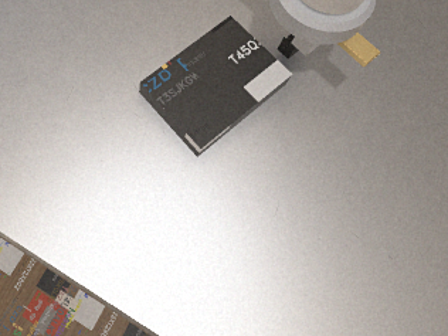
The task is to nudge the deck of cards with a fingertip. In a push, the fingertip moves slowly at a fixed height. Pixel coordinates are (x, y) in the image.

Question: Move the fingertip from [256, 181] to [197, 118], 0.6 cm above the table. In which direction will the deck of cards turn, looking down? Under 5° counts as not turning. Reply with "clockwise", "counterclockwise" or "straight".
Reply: clockwise
